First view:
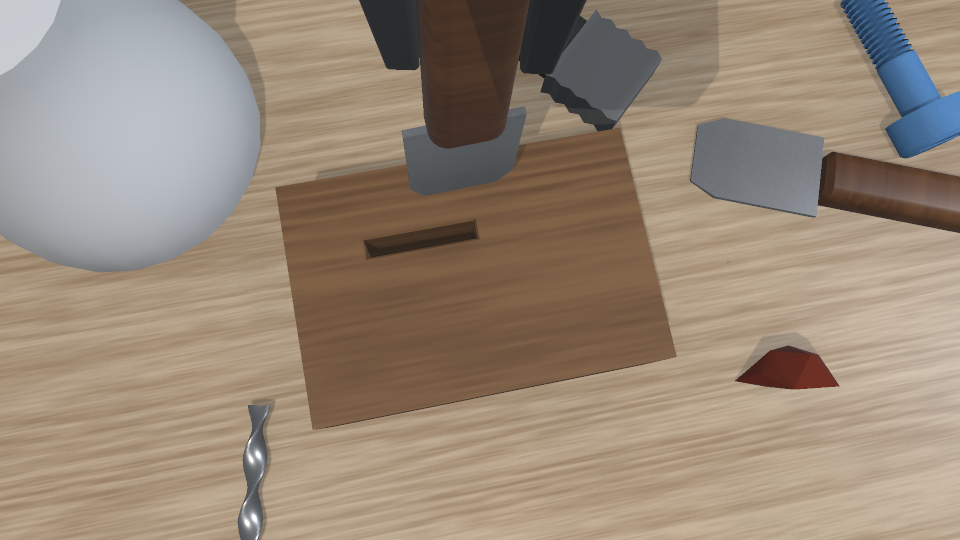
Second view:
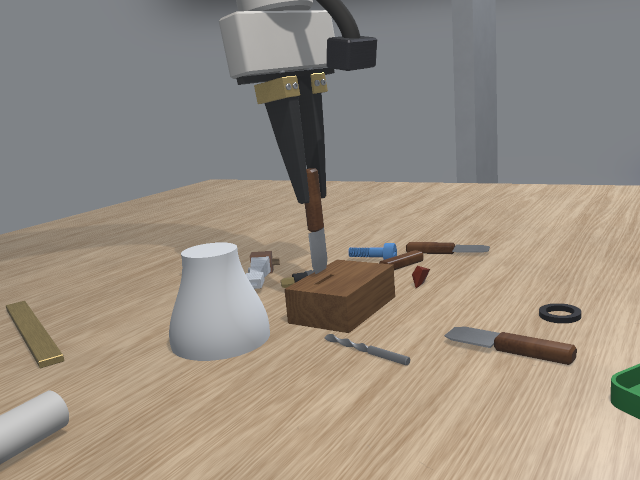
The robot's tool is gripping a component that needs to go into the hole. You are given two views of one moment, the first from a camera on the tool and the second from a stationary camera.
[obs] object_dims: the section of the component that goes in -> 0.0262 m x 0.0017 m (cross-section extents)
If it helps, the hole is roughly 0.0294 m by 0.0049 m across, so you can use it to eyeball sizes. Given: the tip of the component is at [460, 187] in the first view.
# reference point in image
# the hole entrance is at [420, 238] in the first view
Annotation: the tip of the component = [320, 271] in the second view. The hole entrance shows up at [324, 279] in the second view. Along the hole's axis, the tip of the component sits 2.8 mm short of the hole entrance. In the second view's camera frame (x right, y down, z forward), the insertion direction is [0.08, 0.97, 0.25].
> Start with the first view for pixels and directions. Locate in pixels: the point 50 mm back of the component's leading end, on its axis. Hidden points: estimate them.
[465, 99]
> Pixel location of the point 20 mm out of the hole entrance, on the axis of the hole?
[418, 218]
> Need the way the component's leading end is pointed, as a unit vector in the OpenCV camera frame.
[-0.04, 0.22, 0.97]
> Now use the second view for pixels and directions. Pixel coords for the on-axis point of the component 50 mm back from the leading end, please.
[315, 219]
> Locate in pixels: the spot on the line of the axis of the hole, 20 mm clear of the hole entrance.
[322, 258]
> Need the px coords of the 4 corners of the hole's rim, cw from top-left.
[313, 283], [330, 274], [334, 274], [318, 284]
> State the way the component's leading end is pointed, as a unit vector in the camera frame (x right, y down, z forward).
[0.11, 0.97, 0.23]
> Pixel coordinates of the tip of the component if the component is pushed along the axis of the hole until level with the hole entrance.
[321, 274]
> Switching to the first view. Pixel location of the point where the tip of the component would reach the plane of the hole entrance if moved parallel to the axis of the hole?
[460, 190]
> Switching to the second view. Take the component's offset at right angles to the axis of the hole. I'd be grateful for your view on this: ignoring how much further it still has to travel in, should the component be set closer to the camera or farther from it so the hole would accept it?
closer
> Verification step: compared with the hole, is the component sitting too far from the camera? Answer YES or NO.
YES
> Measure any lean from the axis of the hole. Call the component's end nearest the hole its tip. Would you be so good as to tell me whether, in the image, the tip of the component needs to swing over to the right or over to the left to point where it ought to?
It needs to swing 2° over to the left.
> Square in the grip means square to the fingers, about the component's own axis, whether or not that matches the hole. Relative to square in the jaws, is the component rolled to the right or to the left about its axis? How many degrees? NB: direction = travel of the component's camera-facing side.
Right, 14°
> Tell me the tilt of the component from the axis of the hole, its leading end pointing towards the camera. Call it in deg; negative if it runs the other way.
+1
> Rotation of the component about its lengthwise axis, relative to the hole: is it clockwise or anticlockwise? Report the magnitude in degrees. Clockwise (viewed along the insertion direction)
Anticlockwise, 2°
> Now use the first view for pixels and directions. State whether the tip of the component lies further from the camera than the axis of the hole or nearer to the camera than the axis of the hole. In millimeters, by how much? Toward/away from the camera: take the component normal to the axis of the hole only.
Further, 13.2 mm
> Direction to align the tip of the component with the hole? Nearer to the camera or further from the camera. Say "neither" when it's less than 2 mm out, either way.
Nearer
